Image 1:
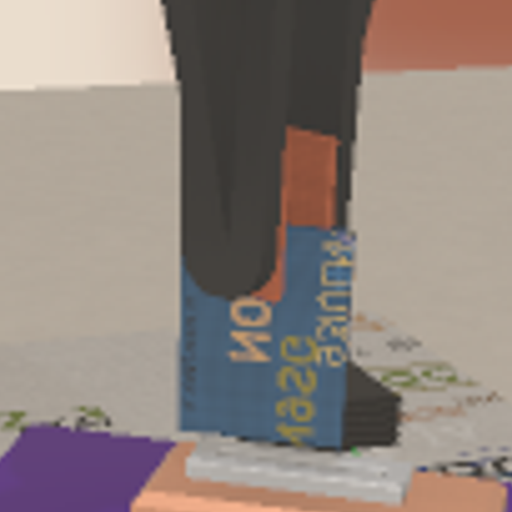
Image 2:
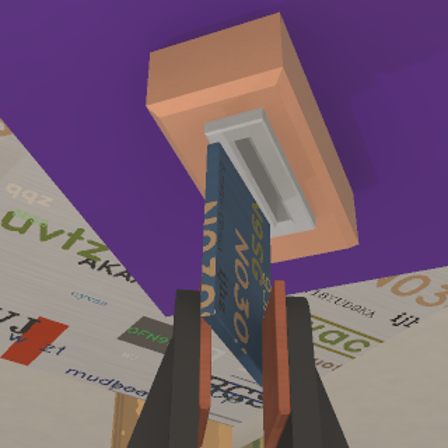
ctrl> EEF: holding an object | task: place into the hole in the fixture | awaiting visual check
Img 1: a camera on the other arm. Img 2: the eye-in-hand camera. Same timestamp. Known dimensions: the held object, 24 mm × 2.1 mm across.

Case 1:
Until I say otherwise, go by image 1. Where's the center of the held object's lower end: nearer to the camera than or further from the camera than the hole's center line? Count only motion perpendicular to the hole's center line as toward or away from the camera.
Nearer
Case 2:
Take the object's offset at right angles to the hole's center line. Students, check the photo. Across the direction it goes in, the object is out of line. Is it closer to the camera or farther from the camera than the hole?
Closer
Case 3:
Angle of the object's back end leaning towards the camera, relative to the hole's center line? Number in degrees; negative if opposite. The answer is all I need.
1
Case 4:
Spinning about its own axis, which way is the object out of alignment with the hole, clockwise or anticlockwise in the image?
It's out anticlockwise.
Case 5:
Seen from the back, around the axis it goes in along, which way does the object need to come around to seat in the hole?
Clockwise
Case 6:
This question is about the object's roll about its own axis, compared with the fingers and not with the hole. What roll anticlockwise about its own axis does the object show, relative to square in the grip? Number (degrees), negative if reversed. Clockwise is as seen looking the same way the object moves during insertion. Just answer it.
28
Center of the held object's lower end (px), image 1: (259, 437)
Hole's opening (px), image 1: (299, 460)
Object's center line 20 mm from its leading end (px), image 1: (265, 306)
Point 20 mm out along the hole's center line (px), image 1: (307, 330)
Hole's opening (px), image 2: (263, 185)
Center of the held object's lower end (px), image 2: (240, 186)
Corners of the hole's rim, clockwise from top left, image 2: (233, 144), (248, 140), (290, 222), (277, 225)
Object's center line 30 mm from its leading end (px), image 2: (239, 341)
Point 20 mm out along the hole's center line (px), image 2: (267, 280)
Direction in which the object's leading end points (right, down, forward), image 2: [0.08, -0.81, 0.58]
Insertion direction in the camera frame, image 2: [0.06, -0.81, 0.59]
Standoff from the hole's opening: 4 mm
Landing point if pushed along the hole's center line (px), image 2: (240, 169)
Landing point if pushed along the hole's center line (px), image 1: (258, 461)
